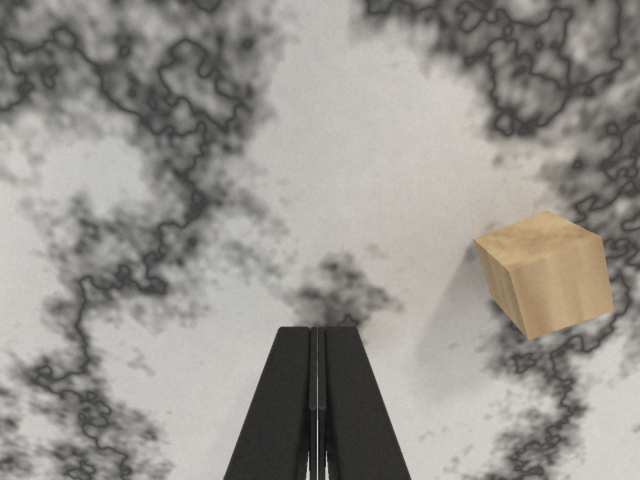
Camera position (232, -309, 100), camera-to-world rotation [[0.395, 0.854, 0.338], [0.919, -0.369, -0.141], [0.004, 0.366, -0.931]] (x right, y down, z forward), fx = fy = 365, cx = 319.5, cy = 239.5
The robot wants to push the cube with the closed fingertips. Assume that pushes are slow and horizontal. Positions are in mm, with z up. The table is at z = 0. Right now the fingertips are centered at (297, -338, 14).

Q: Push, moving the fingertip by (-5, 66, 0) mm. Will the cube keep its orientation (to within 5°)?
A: No.

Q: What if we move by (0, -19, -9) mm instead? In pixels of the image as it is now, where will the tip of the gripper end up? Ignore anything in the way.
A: (262, 362)

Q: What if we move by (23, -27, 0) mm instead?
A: (269, 441)

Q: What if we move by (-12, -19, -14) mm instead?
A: (248, 322)
